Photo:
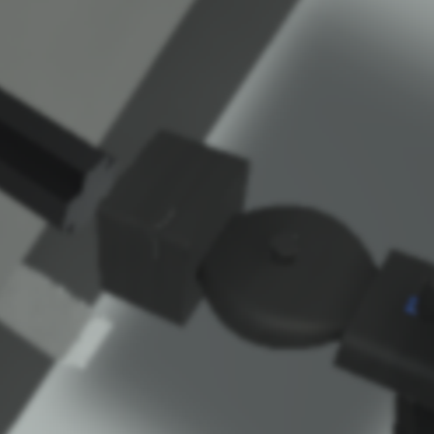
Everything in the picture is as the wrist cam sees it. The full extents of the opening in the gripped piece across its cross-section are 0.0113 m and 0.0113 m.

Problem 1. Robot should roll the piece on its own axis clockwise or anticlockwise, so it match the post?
clockwise
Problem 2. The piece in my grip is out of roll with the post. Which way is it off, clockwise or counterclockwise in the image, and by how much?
Counterclockwise, by 7.5°.
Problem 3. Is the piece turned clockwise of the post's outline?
No.
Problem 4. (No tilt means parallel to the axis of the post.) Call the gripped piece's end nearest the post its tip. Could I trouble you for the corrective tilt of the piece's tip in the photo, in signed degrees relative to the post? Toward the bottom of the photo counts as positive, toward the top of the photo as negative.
-9.6°
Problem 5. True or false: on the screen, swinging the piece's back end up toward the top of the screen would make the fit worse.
True
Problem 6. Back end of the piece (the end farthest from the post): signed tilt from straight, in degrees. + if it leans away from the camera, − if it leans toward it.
-6.6°
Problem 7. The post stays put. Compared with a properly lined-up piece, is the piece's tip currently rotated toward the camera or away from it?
The tip is rotated 6.6° away from the camera.
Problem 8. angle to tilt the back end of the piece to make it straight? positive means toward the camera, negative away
-6.6°
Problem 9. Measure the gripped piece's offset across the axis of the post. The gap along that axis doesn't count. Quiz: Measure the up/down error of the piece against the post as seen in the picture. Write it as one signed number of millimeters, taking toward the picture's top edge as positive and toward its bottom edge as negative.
+1.0 mm
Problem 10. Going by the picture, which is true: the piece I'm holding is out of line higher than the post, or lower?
higher
